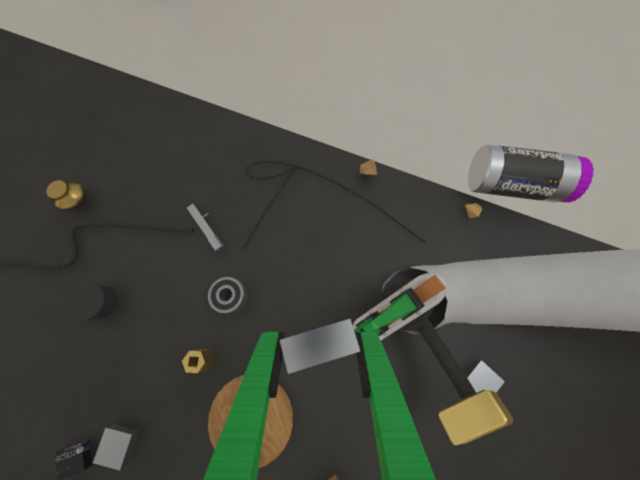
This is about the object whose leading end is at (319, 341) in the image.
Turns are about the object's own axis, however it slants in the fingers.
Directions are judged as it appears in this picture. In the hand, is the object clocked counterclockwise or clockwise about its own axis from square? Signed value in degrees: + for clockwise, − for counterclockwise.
-16.2
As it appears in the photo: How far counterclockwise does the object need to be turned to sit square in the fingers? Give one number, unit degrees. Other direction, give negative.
-16.2
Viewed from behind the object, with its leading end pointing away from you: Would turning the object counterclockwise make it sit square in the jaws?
no
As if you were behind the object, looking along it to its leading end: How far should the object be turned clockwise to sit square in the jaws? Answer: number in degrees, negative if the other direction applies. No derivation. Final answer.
16.2
